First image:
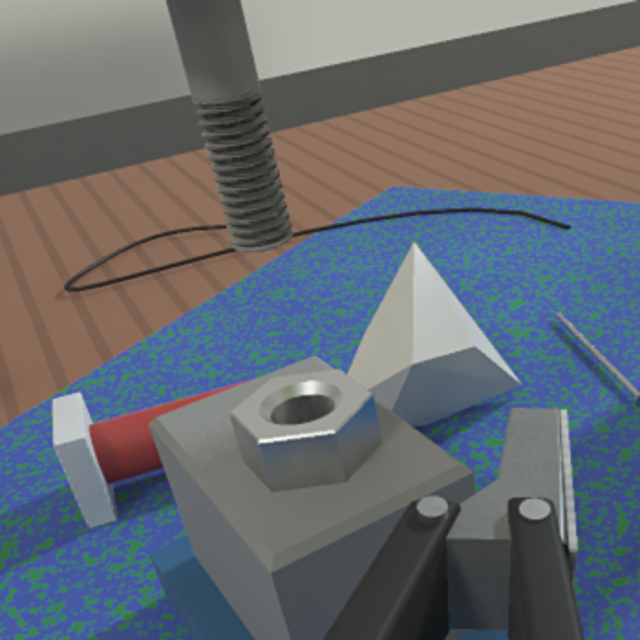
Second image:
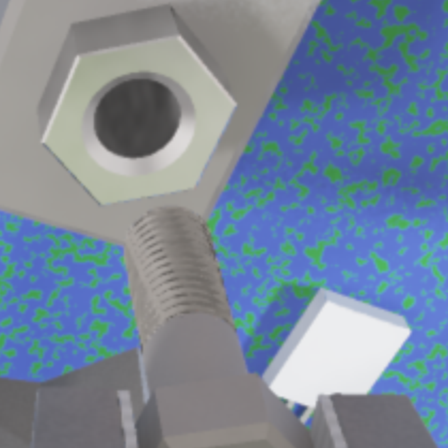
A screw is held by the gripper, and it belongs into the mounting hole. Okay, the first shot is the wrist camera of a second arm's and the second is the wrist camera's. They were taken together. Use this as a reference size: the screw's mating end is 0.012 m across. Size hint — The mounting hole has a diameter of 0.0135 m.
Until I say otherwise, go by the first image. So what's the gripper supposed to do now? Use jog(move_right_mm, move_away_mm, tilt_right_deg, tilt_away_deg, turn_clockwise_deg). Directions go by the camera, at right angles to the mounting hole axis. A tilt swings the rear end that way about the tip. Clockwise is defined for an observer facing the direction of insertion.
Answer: jog(-0.1, 0.2, 1, 0, 0)
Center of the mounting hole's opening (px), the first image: (301, 402)
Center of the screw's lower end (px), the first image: (263, 241)
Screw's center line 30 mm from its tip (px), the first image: (221, 72)
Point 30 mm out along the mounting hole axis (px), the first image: (268, 267)
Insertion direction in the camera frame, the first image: [0.10, 0.83, 0.55]
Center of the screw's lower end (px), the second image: (166, 242)
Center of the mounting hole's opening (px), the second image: (138, 125)
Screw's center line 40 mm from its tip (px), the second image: (206, 420)
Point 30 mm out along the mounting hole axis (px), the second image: (161, 221)
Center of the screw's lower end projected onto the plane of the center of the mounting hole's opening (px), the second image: (138, 126)
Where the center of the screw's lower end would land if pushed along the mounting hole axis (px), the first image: (301, 402)

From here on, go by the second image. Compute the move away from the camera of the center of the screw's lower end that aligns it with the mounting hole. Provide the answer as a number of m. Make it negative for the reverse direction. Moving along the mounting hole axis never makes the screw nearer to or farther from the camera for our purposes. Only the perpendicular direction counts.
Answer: 0.000
